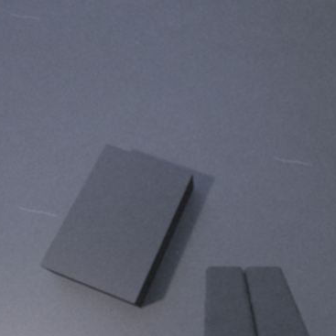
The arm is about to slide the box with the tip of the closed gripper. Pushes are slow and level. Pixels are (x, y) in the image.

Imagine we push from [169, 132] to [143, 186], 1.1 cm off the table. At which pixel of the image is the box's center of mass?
[123, 223]

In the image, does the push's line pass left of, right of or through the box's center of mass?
Through it

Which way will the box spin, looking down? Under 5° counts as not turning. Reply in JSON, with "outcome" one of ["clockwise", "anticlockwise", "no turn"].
{"outcome": "no turn"}
